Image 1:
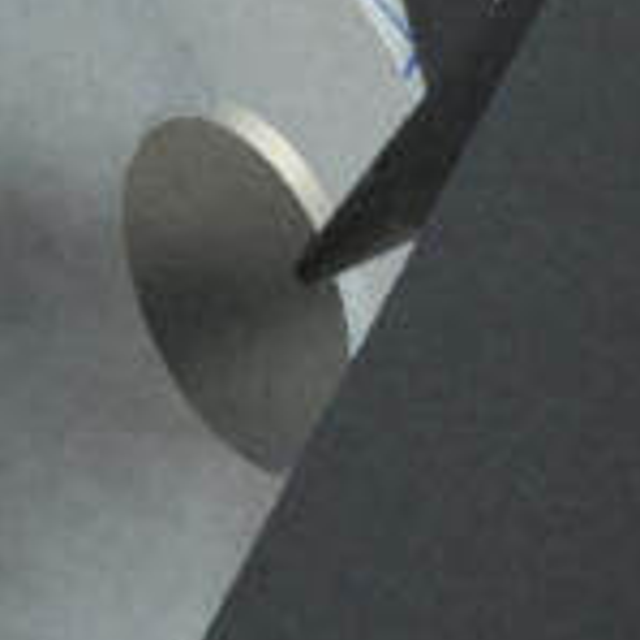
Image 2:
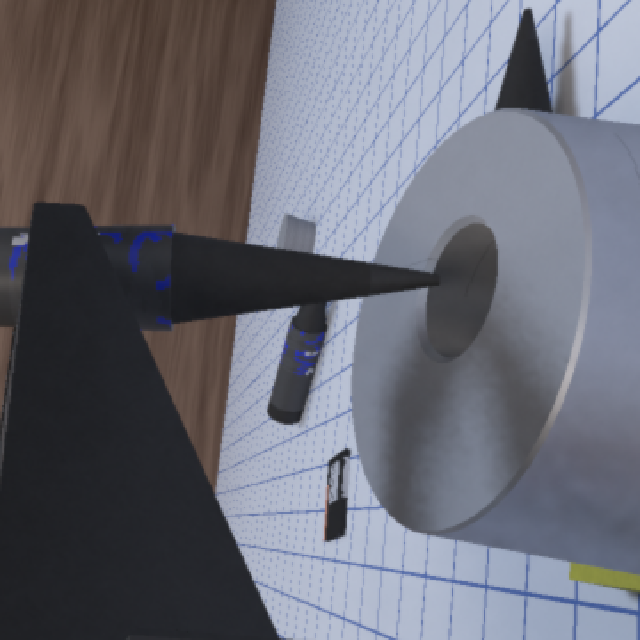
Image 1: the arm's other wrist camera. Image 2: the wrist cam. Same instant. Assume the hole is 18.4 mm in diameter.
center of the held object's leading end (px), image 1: (306, 273)
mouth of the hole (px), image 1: (254, 283)
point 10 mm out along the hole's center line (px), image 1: (416, 213)
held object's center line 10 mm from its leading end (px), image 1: (430, 173)
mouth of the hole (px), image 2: (453, 289)
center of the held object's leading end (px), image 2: (439, 279)
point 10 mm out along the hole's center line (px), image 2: (376, 277)
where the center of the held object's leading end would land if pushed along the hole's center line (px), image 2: (457, 282)
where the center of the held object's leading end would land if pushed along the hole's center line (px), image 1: (268, 289)
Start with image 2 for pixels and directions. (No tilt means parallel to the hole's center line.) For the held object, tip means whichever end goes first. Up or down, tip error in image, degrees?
Up 10°
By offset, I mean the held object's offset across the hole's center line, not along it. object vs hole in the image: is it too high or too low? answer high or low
high
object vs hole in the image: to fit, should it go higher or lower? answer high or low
low
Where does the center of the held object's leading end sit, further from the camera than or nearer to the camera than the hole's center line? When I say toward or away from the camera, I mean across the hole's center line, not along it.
nearer
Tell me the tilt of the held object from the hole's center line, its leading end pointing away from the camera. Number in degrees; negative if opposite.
-13
